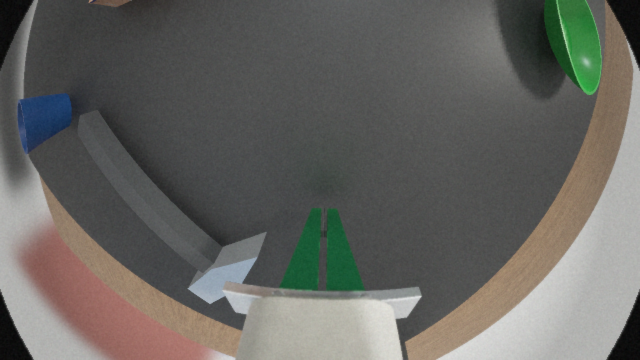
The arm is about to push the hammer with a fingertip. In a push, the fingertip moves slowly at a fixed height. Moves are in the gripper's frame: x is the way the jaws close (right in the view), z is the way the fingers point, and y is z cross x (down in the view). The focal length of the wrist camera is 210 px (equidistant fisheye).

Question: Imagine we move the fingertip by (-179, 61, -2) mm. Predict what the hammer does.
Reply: It slides, and turns counterclockwise by about 45° (seen from above).

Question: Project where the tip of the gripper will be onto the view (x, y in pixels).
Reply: (160, 246)

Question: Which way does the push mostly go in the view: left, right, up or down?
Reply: left
